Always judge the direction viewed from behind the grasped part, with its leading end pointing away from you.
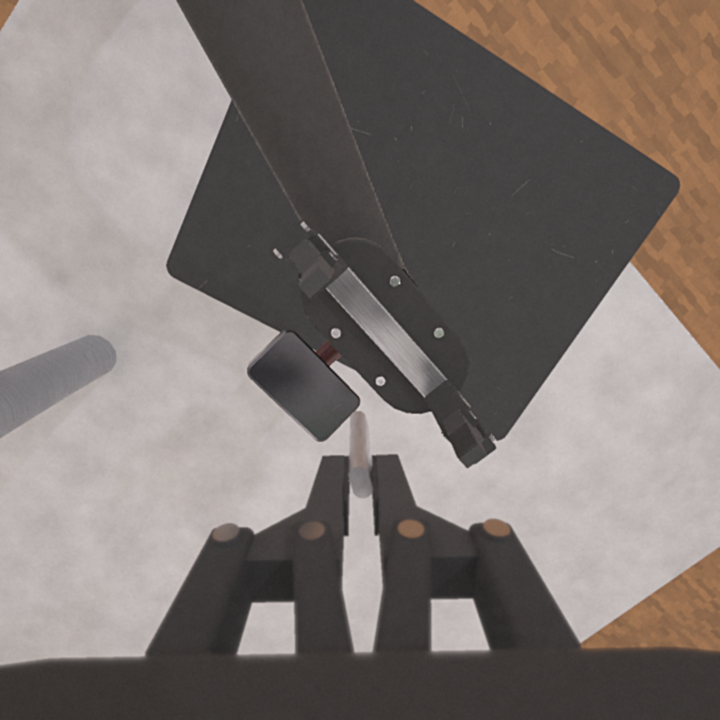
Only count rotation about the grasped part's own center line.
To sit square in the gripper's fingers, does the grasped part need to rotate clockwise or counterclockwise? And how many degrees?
Clockwise, 12°
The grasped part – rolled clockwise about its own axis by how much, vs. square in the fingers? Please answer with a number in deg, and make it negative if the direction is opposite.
-12
